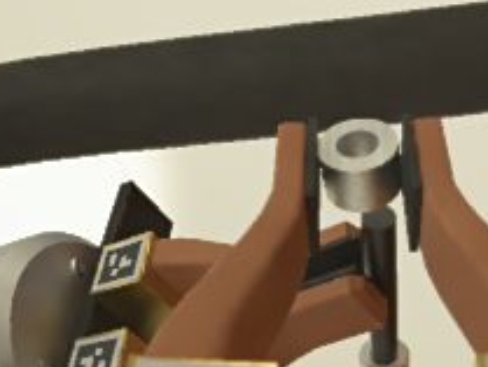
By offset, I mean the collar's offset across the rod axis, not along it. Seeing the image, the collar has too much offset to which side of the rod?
The left
